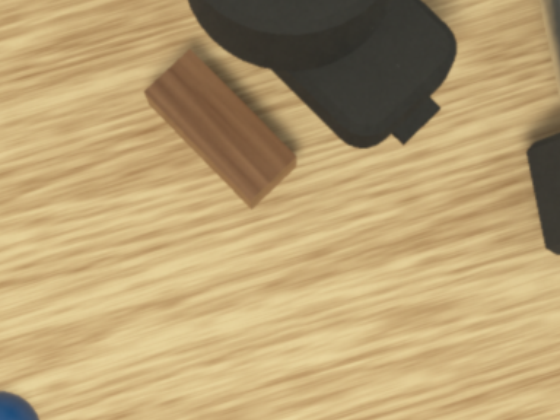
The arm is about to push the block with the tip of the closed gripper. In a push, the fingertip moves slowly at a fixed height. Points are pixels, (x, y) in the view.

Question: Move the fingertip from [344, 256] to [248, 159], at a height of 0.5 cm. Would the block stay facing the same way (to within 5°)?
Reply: Yes.
